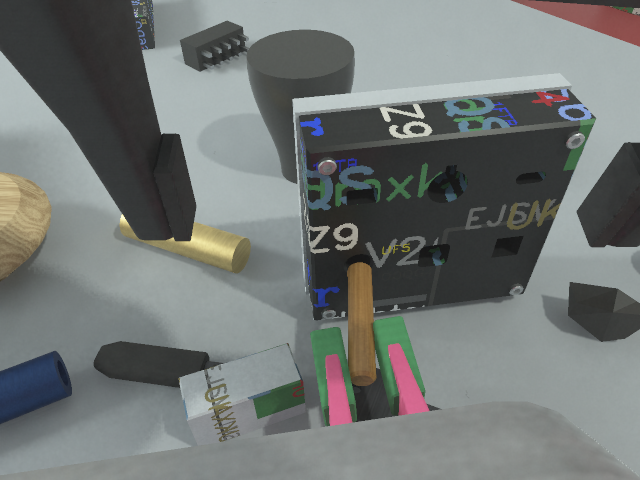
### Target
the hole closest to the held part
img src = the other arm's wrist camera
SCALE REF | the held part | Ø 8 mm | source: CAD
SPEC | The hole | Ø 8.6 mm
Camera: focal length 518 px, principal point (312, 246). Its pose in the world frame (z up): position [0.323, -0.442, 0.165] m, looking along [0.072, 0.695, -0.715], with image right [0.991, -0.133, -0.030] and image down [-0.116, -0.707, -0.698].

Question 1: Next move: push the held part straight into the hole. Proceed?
No. Tilt the held part's rear end 10° to the right, pivoting on its tip. Then push it straight in.
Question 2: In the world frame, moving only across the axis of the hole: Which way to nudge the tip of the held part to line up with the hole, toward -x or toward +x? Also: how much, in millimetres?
0 mm
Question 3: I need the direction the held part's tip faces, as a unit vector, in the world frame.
[0.18, 0.98, 0.01]
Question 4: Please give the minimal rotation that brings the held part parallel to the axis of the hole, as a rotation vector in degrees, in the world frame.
[0, 0, 10]
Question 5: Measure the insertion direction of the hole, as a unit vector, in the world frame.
[0.00, 1.00, 0.00]
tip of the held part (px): (359, 268)
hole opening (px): (358, 264)
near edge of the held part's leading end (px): (358, 262)
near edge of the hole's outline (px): (356, 256)
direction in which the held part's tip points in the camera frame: [0.05, -0.72, 0.69]
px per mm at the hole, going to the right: 3.0
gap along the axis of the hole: 2 mm
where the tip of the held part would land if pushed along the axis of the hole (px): (358, 265)
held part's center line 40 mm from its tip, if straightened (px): (387, 372)
